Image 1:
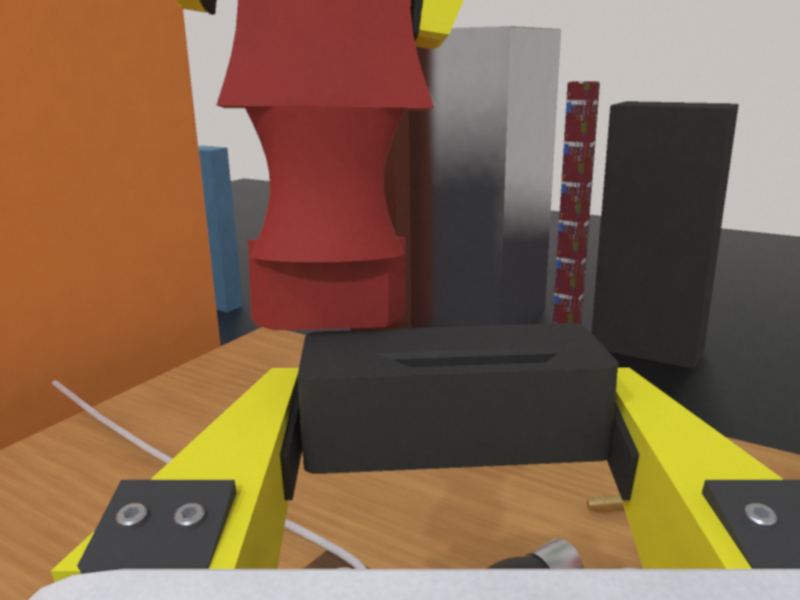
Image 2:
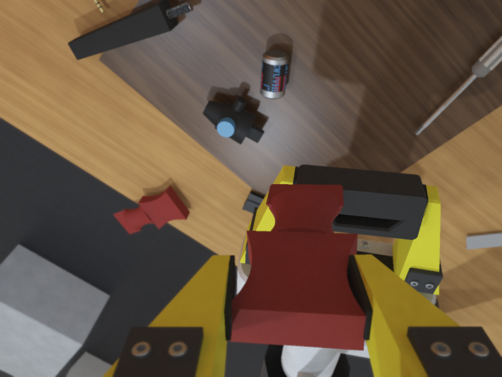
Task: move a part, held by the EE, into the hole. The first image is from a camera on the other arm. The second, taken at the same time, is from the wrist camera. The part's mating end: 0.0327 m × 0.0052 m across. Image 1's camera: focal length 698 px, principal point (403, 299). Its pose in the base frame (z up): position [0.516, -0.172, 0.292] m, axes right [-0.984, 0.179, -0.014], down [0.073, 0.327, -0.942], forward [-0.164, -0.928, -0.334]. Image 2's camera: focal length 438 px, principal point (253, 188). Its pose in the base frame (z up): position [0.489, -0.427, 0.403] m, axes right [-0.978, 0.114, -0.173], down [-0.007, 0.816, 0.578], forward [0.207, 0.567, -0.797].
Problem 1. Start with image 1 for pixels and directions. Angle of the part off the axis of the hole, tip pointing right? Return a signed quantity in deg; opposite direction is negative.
-1
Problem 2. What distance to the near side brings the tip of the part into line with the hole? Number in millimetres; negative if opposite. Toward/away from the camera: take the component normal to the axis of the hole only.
+15.3
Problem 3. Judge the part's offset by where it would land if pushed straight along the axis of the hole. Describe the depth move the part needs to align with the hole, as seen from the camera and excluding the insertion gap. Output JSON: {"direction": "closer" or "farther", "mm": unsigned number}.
{"direction": "closer", "mm": 15.3}
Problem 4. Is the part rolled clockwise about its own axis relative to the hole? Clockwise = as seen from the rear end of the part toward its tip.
no
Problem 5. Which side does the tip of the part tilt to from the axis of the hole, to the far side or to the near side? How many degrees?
4 degrees to the near side
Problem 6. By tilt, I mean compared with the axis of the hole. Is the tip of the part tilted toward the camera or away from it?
toward
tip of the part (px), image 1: (330, 325)
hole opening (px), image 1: (475, 357)
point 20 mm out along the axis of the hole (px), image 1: (477, 255)
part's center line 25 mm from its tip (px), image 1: (327, 206)
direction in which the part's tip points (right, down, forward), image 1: [-0.01, 0.97, 0.23]
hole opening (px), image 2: (363, 222)
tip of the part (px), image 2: (306, 189)
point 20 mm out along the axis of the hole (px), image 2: (364, 250)
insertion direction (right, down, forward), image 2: [0.17, -0.55, 0.82]
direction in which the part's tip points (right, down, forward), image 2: [0.15, -0.49, 0.86]
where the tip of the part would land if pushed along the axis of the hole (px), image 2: (306, 187)
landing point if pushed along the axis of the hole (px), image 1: (330, 332)
